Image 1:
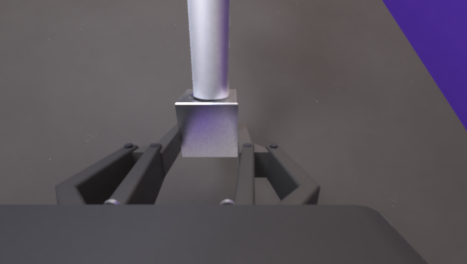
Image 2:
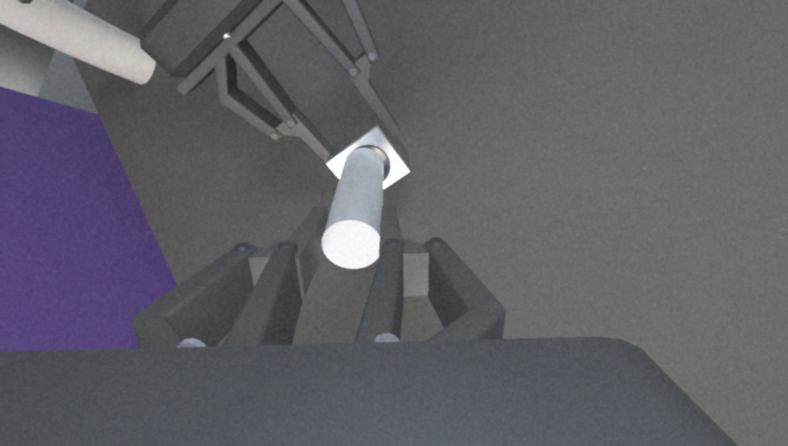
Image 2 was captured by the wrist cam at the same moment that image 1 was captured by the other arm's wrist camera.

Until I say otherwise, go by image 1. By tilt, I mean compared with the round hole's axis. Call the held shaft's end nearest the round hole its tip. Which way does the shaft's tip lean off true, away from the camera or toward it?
Toward
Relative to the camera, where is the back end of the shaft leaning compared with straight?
Away from the camera
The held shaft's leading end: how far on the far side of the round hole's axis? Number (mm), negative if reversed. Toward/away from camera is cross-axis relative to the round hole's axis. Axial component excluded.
-2.2
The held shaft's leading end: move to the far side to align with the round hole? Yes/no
Yes
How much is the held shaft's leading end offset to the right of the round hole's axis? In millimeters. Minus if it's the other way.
2.2
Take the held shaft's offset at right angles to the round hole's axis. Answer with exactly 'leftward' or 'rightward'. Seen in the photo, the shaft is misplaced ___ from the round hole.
rightward
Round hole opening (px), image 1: (208,95)
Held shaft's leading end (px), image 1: (211,94)
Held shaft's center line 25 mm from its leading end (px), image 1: (210,60)
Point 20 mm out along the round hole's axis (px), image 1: (207,68)
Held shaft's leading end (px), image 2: (363,166)
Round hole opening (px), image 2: (368,166)
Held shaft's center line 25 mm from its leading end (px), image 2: (361,183)
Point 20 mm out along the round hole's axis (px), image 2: (366,178)
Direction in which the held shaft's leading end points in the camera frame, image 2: [-0.02, -0.54, 0.84]
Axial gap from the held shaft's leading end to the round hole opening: 1.0 mm
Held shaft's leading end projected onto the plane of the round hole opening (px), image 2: (364,166)
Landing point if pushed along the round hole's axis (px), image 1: (211,96)
